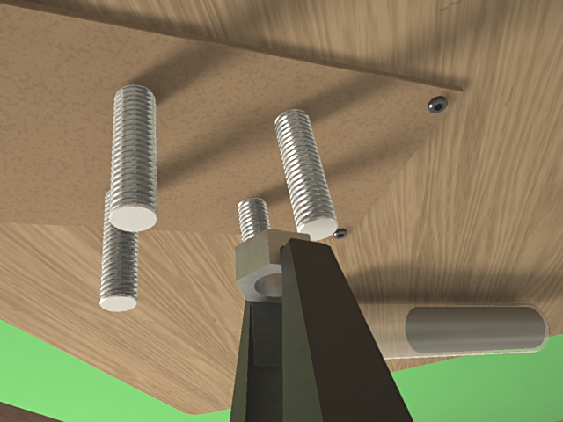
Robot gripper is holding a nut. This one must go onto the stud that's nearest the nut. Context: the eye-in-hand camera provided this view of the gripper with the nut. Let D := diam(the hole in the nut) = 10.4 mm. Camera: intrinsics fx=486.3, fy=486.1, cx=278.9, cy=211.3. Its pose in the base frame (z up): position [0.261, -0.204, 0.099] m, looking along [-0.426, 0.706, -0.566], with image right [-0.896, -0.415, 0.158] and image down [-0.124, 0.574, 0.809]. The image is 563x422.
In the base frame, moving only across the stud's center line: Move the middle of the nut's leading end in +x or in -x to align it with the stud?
-x

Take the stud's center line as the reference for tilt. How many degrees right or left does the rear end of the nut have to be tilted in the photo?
5° right.

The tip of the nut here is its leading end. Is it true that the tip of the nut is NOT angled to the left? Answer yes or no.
yes

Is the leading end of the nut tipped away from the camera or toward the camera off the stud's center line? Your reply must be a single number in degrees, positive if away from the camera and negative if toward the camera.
2

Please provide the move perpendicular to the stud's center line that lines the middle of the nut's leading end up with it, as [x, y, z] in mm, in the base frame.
[-12.1, -0.3, 0.0]

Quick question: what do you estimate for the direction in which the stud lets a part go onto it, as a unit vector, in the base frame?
[0.00, 0.00, -1.00]

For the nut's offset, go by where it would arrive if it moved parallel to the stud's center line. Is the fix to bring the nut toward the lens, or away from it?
Away from the lens, 6.3 mm.

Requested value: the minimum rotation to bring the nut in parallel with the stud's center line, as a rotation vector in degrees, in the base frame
[1, -5, 0]
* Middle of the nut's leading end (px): [276, 250]
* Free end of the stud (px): [318, 230]
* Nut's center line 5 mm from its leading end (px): [277, 270]
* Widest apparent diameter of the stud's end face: 40 px
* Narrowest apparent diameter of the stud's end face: 21 px
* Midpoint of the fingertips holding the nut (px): [284, 270]
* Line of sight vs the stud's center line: 59°
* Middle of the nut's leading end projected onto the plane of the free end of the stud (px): [271, 225]
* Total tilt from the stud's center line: 5°
